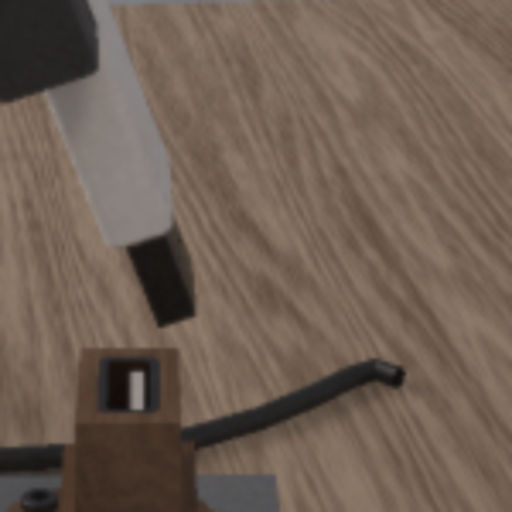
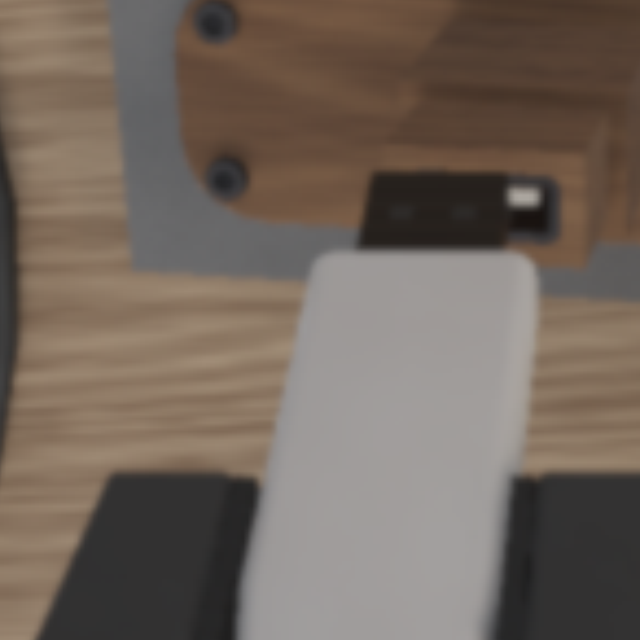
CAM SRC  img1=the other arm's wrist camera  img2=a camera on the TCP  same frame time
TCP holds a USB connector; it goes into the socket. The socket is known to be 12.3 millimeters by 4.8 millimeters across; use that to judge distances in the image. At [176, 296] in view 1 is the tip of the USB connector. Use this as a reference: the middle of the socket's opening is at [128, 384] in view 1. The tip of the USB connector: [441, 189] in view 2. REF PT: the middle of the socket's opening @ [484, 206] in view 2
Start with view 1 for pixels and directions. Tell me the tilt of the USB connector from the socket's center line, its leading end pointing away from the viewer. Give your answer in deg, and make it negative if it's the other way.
7
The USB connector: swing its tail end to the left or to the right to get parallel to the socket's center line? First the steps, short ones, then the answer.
Leading end at [176, 296]
20 mm back along its center line: [115, 142]
If it were straight, that would be at [177, 124]
The difference has a component of 62.1 px to the left
At about 9.31 px/mm, that's 62.1 / 9.31 = 6.7 mm
Its tail end leans asin(6.7 / 20) = 20° that way, so its leading end points to the right
Answer: Right
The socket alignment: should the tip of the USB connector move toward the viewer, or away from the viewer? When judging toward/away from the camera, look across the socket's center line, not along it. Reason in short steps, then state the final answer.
View 1: leading end at [176, 296], socket at [128, 384]
View 2: leading end at [441, 189], socket at [484, 206]
Let g be the gap along the axis, d the offset away from view 1's camera, and s the offset to the right in view 1
s ≈ 5.3 mm
In view 1 it looks 9.6 mm out along the axis: 0.9 g + 0.43 d - 0.01 s = 9.6
In view 2 it looks -4.0 mm across the axis (right is positive): -0.87 d - 0.49 s = -4.0
Solving: g = 10.0 mm, d = 1.6 mm
Answer: Toward
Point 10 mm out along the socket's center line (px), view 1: [128, 301]
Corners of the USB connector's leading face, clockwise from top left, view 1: [156, 275], [193, 263], [197, 317], [158, 330]
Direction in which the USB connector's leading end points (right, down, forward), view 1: [0.33, 0.87, 0.37]
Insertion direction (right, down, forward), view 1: [-0.01, 0.96, 0.27]
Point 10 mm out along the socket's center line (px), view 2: [460, 247]
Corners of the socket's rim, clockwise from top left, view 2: [419, 179], [549, 186], [550, 234], [421, 226]
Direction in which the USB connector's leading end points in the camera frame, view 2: [0.00, -0.64, 0.77]
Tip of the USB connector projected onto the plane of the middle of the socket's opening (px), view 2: [467, 152]
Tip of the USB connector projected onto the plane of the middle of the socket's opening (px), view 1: [176, 378]
